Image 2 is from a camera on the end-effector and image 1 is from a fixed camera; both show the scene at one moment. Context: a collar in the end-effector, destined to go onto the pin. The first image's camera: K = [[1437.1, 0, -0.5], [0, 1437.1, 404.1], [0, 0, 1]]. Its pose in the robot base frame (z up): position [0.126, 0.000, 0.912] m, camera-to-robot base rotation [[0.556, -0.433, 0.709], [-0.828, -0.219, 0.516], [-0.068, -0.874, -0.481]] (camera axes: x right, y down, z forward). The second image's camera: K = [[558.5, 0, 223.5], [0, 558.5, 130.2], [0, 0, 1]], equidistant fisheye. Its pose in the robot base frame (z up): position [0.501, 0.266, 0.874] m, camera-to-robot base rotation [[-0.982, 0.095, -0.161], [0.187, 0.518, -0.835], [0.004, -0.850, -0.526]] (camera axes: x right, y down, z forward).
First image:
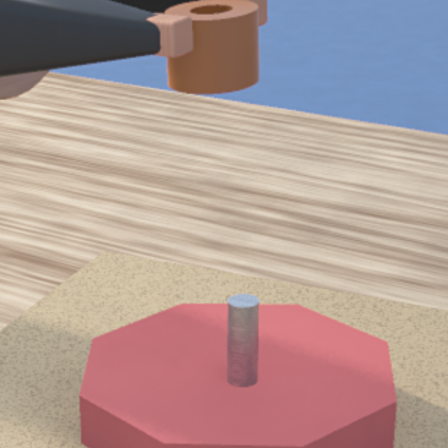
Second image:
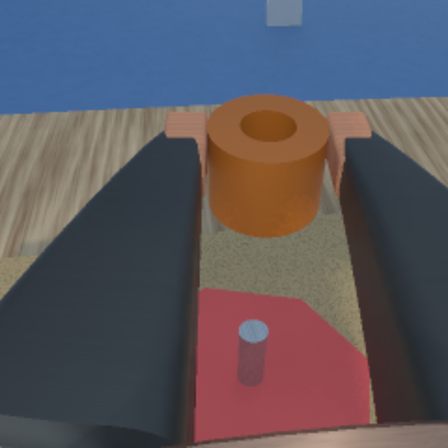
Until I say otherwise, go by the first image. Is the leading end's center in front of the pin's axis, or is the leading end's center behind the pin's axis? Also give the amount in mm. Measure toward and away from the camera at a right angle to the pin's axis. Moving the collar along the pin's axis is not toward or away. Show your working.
The first image: leading end at (213, 82), pin at (243, 300)
The second image: leading end at (264, 199), pin at (253, 330)
Let g be the gap along the axis, d the offset away from the first image's camera, and s the offset to the right in the first image
s ≈ -8.9 mm
In the first image it looks 59.2 mm out along the axis: 0.91 g + 0.42 d = 59.2
In the second image it looks 29.0 mm out along the axis: 0.61 g - 0.53 d + 0.59 s = 29.0
Solving: g = 62.0 mm, d = 6.7 mm
=> Behind, 6.7 mm
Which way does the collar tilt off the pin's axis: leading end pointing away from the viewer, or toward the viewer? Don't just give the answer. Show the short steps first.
Leading end at (213, 82)
10 mm back along its center line: (212, 45)
If it were straight, that would be at (213, 45)
The difference has a component of 0.3 px away from the viewer
At about 1.01 px/mm, that's 0.3 / 1.01 = 0.3 mm
Its back end leans asin(0.3 / 10) = 2° that way, so its leading end points toward the viewer
=> Toward
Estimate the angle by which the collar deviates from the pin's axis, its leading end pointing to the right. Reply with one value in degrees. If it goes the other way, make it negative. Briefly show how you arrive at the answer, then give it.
Leading end at (213, 82)
10 mm back along its center line: (212, 45)
If it were straight, that would be at (213, 45)
The difference has a component of 1.2 px to the left
At about 3.76 px/mm, that's 1.2 / 3.76 = 0.3 mm
Its back end leans asin(0.3 / 10) = 2° that way, so its leading end points to the right
=> 2
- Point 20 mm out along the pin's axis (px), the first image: (244, 235)
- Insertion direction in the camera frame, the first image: [0.07, 0.87, 0.48]
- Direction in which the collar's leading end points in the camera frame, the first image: [0.10, 0.89, 0.45]
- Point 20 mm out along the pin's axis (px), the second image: (256, 288)
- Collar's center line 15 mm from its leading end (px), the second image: (267, 144)
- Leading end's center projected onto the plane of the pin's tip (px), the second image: (253, 360)
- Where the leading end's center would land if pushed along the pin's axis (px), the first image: (212, 290)
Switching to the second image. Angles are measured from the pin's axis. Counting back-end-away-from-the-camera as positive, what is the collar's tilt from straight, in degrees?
-3 degrees
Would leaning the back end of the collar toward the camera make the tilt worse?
Yes
